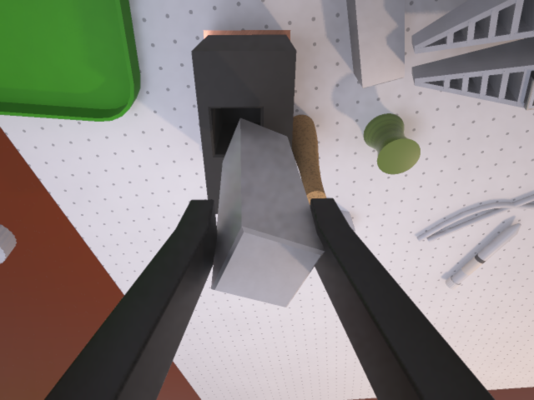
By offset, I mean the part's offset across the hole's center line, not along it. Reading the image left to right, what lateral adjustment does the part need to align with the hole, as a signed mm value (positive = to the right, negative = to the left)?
-9.7 mm

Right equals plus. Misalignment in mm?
9.7 mm

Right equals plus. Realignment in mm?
-9.7 mm

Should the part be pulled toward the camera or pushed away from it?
pulled

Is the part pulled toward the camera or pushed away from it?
pushed

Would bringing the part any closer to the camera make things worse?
No

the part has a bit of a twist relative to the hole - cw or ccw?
cw

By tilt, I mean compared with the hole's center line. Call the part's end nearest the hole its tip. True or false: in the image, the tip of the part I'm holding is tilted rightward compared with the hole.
False

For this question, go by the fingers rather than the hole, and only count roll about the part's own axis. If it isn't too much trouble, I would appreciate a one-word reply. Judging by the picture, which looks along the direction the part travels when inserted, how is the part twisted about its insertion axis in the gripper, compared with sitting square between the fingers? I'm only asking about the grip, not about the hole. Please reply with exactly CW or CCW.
CW

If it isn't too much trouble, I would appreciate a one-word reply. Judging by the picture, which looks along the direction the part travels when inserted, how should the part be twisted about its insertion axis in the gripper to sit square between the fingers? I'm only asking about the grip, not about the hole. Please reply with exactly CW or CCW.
CCW
